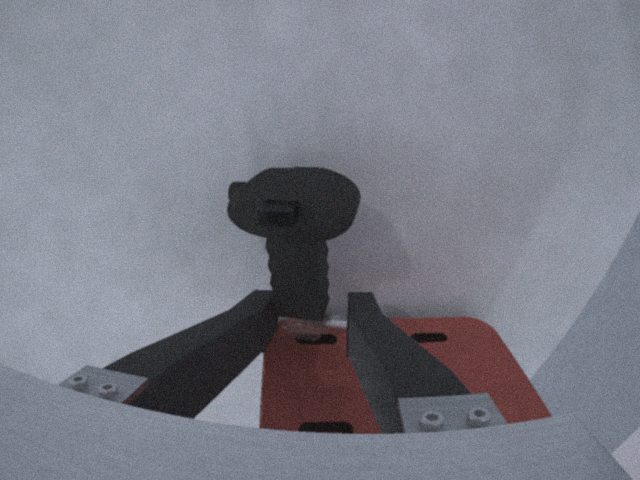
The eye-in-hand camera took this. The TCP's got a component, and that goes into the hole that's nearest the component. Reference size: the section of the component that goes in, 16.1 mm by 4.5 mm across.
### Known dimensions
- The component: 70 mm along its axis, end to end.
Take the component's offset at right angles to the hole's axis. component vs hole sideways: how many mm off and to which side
4.9 mm, left
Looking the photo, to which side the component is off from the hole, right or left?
Left
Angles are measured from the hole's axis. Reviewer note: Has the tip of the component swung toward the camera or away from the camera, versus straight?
The tip has swung 2° away from the camera.
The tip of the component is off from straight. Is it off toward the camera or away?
away
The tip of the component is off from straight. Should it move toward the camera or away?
toward
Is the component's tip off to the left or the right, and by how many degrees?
The right, 7°
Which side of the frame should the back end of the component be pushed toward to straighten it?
Right
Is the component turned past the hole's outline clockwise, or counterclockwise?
clockwise
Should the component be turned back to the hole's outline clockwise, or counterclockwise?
counterclockwise
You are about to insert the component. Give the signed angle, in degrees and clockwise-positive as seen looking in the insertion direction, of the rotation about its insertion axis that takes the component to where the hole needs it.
-17°
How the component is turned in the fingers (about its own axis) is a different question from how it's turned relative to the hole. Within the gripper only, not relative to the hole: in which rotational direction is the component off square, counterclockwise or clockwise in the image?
Clockwise
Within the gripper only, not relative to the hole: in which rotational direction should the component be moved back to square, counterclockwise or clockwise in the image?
Counterclockwise
